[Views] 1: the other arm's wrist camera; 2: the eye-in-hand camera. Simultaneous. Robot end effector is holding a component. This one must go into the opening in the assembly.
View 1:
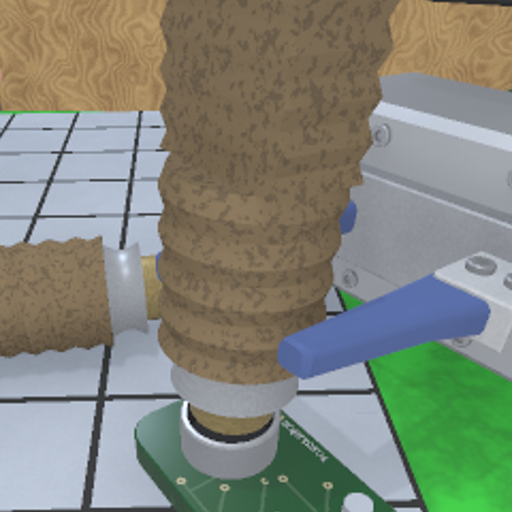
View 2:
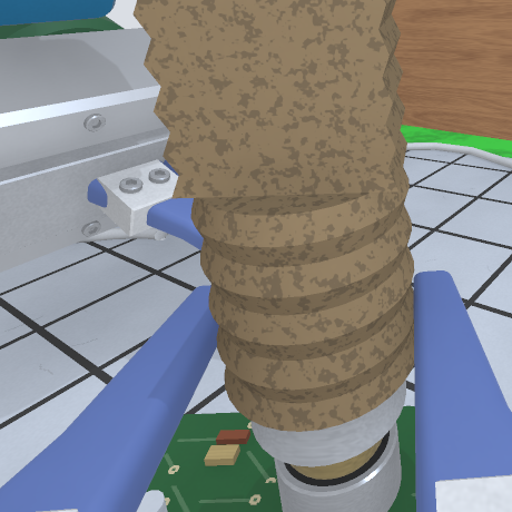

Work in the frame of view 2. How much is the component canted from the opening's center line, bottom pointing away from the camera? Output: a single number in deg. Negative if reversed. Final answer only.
4

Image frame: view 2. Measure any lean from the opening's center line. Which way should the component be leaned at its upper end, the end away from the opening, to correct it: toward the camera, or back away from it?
Back away from it
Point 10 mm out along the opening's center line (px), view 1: (231, 375)
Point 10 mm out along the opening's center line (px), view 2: (330, 388)
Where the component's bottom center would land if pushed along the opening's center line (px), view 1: (231, 411)
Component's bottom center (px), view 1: (231, 407)
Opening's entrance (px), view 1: (230, 411)
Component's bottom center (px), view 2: (335, 432)
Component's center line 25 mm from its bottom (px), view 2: (320, 313)
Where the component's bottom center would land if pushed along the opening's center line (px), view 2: (336, 437)

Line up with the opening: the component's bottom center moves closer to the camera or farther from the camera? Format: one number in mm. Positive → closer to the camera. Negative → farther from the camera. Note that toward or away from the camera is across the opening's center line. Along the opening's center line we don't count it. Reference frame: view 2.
0

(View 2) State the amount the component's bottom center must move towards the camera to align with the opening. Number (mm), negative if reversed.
0
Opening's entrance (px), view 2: (336, 436)
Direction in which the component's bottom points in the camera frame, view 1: [-0.04, 0.79, 0.61]
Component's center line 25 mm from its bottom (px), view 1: (241, 304)

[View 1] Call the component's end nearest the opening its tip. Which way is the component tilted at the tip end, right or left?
Left

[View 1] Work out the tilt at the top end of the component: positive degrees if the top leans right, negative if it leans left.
+2°
